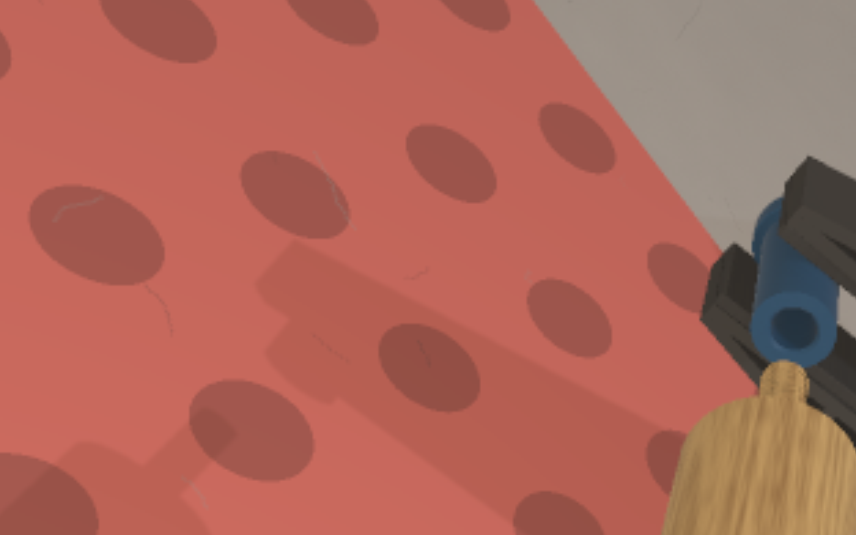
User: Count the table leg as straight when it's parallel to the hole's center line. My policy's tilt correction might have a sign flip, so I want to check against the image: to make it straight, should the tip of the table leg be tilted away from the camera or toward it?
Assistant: The tip should be tilted toward the camera.
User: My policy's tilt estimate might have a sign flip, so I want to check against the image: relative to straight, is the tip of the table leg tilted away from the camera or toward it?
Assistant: The tip is tilted away from the camera.
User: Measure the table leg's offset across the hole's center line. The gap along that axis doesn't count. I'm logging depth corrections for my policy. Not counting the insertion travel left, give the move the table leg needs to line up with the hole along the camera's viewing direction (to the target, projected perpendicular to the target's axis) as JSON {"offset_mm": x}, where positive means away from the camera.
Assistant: {"offset_mm": 5}
